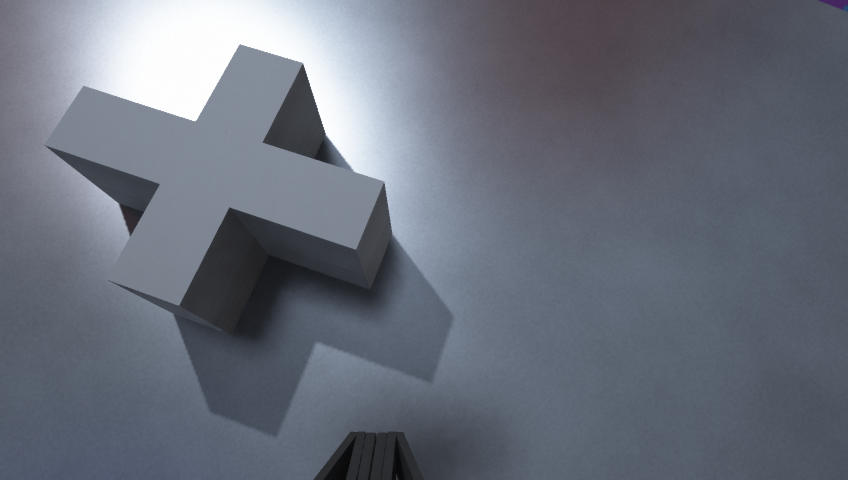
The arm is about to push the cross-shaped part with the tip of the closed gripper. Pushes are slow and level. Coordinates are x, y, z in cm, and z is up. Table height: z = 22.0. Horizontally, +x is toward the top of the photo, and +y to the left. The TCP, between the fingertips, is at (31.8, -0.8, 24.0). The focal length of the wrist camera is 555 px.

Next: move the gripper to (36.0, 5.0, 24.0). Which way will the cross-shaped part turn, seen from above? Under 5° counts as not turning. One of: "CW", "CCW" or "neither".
CW
